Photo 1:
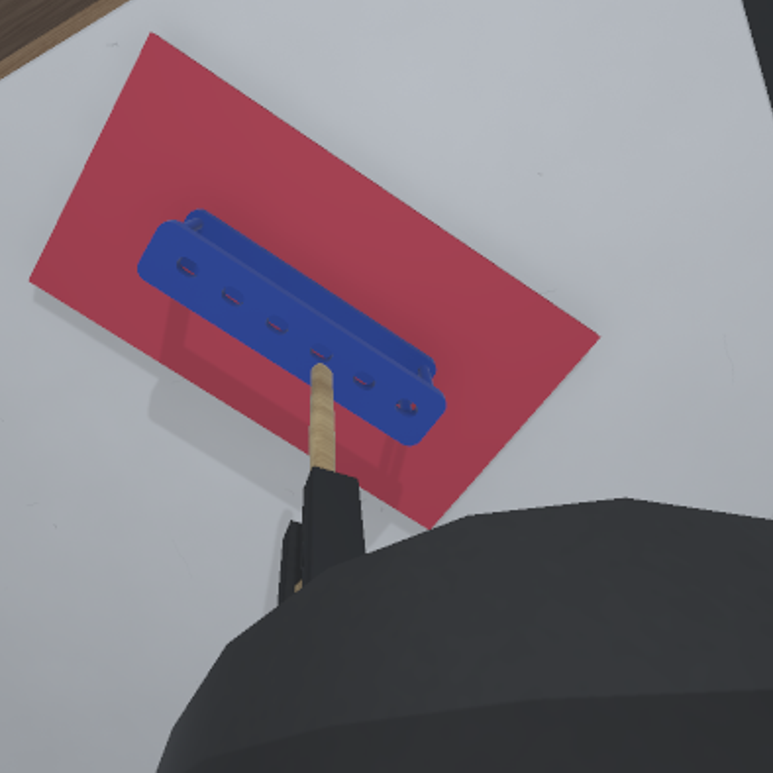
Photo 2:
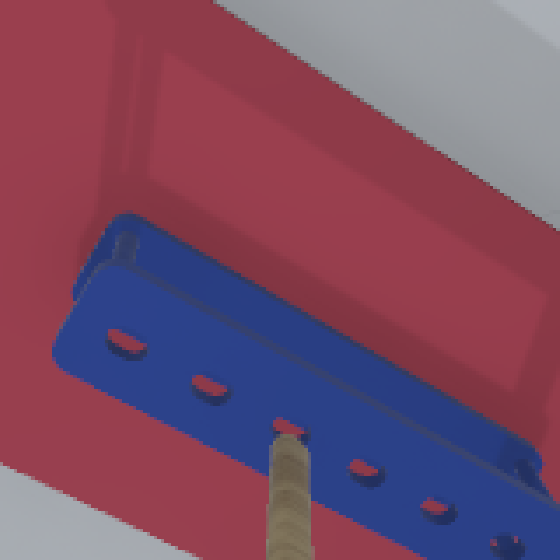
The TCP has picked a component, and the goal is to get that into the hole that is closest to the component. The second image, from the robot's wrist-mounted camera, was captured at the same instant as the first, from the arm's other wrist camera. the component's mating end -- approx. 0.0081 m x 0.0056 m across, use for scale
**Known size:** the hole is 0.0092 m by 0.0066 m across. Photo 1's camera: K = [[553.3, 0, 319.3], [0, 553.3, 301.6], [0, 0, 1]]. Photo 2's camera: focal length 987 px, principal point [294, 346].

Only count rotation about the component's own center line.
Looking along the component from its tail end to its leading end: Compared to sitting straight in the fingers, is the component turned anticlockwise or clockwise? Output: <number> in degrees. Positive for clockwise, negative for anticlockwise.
17
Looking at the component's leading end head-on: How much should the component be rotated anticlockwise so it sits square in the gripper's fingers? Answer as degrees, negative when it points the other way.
-17
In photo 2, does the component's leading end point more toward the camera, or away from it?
Away
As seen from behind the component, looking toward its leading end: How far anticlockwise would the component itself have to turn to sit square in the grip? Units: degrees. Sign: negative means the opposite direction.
17
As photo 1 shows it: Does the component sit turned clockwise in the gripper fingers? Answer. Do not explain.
Yes
